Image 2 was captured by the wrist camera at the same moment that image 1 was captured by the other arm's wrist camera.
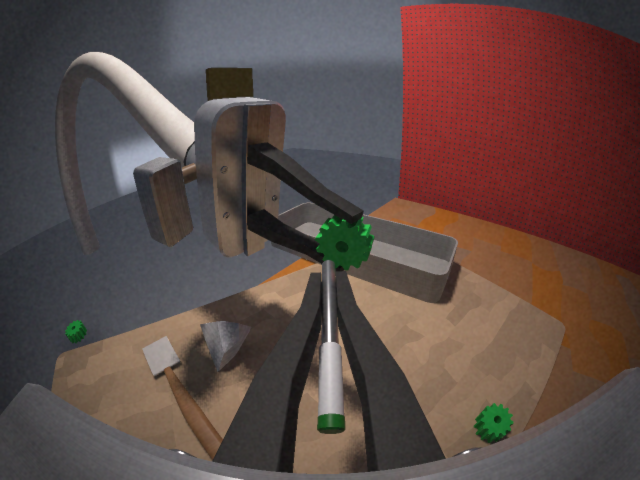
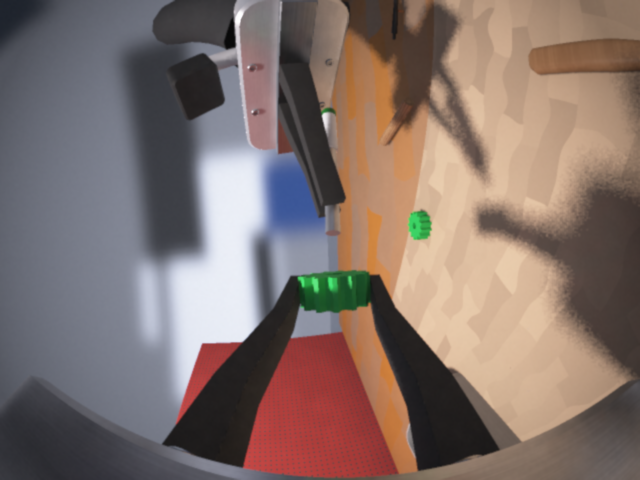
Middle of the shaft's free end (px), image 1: (328, 265)
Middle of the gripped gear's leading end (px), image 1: (341, 246)
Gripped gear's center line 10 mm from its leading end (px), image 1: (346, 237)
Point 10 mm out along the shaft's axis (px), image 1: (328, 251)
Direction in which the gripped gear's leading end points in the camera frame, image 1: [-0.34, 0.47, -0.82]
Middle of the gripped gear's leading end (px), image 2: (333, 273)
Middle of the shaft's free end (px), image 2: (333, 233)
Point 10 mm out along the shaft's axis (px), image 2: (333, 256)
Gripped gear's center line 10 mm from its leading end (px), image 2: (335, 297)
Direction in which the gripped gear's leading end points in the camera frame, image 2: [-0.07, -1.00, 0.04]
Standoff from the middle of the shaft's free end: 15.0 mm
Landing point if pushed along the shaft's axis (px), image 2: (332, 239)
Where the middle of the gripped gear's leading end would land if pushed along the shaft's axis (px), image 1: (343, 266)

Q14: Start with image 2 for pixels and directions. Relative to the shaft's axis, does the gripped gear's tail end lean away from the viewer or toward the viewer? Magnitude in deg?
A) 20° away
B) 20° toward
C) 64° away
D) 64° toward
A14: A

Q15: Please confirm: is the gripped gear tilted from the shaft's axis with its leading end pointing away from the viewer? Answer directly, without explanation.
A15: No

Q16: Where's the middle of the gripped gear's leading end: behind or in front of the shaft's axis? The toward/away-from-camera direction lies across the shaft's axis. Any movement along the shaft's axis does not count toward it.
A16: Behind

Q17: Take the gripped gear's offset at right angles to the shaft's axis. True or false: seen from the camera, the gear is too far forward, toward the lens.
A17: False

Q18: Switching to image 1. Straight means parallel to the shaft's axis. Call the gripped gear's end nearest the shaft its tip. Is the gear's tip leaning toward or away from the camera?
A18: It's leaning toward the camera.

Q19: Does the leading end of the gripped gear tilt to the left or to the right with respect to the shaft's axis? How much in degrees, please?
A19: Left, 18°

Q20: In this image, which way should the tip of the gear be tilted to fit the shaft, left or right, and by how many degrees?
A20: Right, 18 degrees

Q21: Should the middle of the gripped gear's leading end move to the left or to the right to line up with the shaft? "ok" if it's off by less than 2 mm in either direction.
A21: Left
